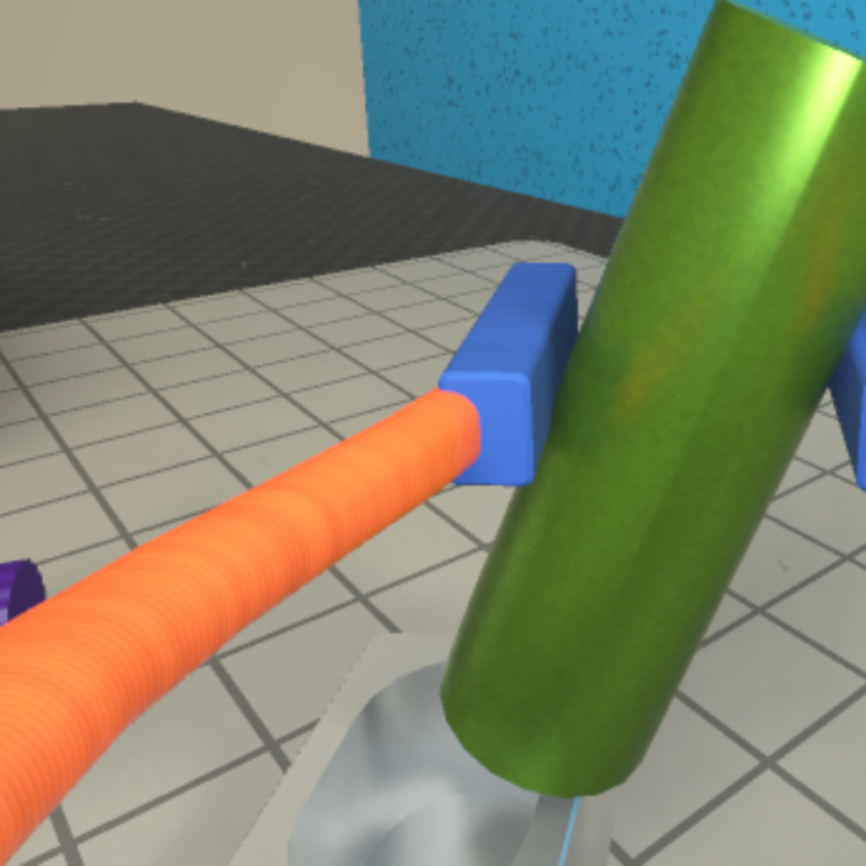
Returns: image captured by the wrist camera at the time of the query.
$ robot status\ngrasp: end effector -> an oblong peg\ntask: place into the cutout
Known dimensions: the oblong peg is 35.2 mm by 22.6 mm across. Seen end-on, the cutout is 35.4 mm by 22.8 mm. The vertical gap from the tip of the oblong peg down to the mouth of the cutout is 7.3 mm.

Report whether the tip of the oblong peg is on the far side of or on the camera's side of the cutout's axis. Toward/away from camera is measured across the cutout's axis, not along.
Far side
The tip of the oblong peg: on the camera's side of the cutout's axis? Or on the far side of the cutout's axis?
Far side
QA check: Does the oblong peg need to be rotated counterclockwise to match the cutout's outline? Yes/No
No
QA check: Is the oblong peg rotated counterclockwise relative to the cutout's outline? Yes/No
Yes
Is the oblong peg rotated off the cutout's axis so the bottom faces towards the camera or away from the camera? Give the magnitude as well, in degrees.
6.7° away
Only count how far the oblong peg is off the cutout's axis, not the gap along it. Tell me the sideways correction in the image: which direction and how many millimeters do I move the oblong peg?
Left, 13 mm
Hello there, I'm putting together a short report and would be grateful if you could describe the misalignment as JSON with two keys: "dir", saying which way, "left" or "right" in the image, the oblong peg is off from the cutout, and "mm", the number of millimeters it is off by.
{"dir": "right", "mm": 13}
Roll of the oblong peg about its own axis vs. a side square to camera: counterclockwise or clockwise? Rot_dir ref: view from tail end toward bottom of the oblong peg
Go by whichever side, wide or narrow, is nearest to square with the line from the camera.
Counterclockwise
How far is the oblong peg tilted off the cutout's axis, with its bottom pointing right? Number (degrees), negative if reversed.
-20.7
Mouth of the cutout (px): [436, 770]
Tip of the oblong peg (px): [556, 661]
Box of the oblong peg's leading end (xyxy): [440, 559, 654, 796]
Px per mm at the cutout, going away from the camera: 7.2
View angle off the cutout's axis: 48.3°
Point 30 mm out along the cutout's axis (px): [419, 510]
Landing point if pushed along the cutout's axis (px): [557, 716]
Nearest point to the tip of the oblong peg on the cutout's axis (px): [432, 711]
